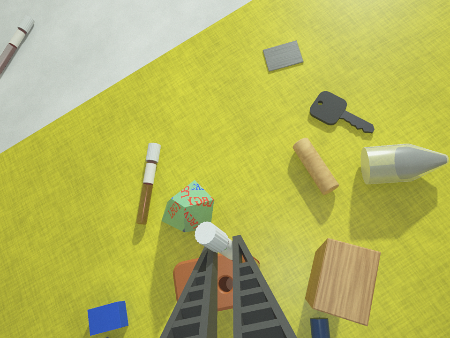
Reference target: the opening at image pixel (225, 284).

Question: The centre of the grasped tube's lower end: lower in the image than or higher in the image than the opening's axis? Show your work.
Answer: Tip at [253, 265], opening at [225, 284]
Gap along the axis ≈ 8.0 mm
Pushed straight in, it lands at [255, 266]
Its miss has a component of 17.9 px up in the image
Scale that way ≈ 1.7 px/mm
Offset = 17.9 / 1.7 = 10.5 mm
Answer: higher
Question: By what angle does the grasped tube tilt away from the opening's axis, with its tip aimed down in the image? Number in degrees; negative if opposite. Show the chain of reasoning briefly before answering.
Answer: Tip at [253, 265]
50 mm back along its center line: [219, 242]
If it were straight, that would be at [243, 262]
The difference has a component of 20.0 px up in the image
At about 2.19 px/mm, that's 20.0 / 2.19 = 9.1 mm
Its rear end leans asin(9.1 / 50) = 10° that way, so its tip points down in the image
Answer: 10
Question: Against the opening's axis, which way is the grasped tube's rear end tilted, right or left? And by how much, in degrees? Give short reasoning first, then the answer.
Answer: Tip at [253, 265]
50 mm back along its center line: [219, 242]
If it were straight, that would be at [243, 262]
The difference has a component of 24.1 px left
At about 2.11 px/mm, that's 24.1 / 2.11 = 11.4 mm
Its rear end leans asin(11.4 / 50) = 13° that way, so its tip points right
Answer: 13 deg left
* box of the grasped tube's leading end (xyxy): [248, 259, 259, 272]
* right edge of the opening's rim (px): [232, 284]
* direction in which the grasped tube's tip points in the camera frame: [0.39, 0.44, 0.81]
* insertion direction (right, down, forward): [0.18, 0.29, 0.94]
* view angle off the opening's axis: 10 deg
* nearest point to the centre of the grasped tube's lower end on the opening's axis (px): [223, 284]
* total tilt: 17 deg
